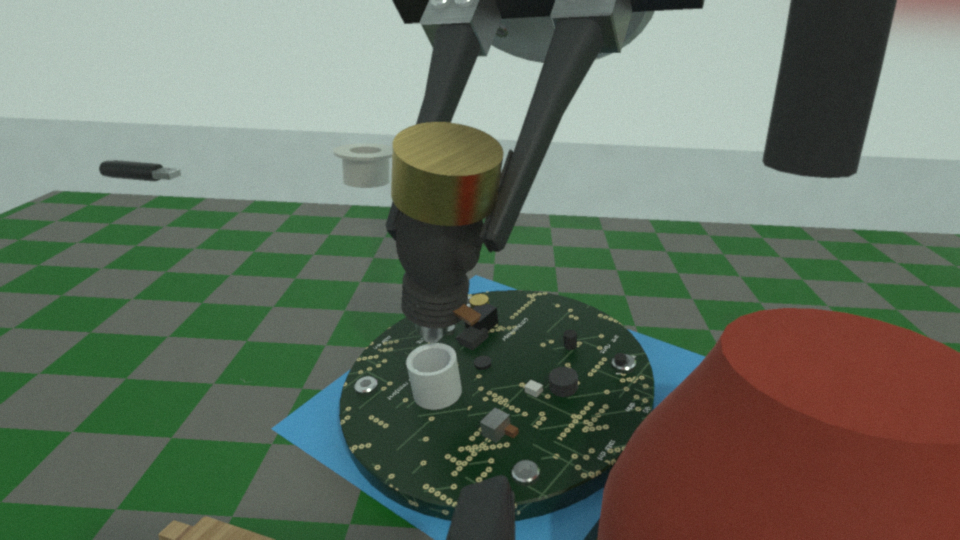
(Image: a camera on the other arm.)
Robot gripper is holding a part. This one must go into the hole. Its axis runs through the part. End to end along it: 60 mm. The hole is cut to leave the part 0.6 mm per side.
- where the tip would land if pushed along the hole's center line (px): (432, 342)

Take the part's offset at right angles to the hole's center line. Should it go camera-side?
Yes.

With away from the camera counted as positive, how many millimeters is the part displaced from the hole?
7 mm
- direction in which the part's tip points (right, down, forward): [-0.11, 0.79, 0.61]
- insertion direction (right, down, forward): [0.11, 0.84, 0.53]
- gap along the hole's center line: 2 mm
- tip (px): (431, 336)

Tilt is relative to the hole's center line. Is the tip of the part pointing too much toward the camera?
No
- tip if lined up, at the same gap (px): (430, 352)

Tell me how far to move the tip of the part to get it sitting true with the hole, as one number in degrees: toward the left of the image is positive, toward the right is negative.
-11.4°

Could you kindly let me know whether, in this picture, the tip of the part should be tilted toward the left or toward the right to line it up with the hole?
The tip should be tilted toward the right.
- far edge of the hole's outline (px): (429, 347)
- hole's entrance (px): (431, 358)
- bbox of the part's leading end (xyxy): [422, 330, 440, 342]
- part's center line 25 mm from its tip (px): (437, 266)
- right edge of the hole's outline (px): (450, 355)
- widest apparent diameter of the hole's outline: 38 px
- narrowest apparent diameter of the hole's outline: 24 px
